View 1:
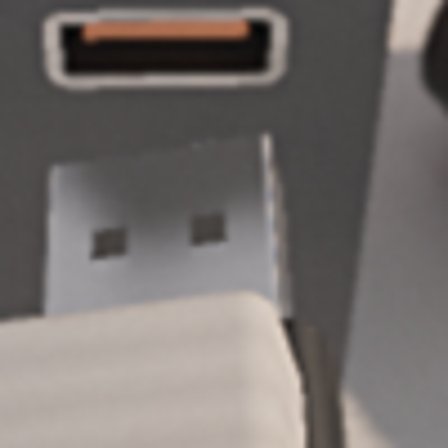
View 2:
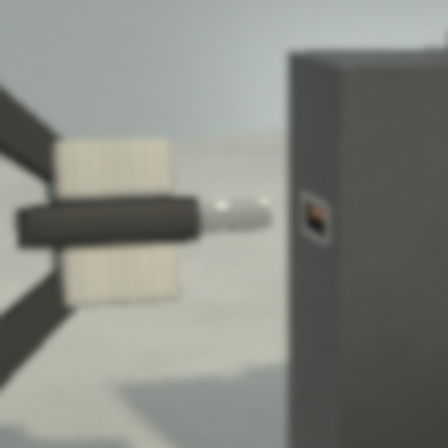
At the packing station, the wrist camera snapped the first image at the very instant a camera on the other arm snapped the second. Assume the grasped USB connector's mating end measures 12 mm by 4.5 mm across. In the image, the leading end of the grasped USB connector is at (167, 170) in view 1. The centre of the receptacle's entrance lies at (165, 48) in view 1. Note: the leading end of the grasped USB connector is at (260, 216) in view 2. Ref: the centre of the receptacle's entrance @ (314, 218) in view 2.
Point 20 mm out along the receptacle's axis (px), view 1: (170, 350)
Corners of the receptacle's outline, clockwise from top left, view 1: (56, 21), (273, 17), (270, 74), (61, 77)
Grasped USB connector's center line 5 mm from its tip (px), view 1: (168, 248)
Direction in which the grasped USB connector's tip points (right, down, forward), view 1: [-0.02, -0.70, 0.71]
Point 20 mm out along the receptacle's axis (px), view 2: (198, 224)
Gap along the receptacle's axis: 9.4 mm
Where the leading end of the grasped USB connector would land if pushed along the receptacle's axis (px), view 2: (314, 213)
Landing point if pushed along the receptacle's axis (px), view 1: (165, 40)

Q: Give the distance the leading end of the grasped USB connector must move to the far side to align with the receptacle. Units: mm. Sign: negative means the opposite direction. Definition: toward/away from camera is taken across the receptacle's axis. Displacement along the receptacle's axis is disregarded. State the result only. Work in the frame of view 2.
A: 0.1

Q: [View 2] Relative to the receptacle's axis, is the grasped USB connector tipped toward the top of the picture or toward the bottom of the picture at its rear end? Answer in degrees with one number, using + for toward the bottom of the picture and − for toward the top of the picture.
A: 0

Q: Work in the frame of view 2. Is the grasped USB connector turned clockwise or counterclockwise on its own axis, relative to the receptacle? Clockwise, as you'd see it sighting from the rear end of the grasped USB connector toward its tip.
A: Counterclockwise
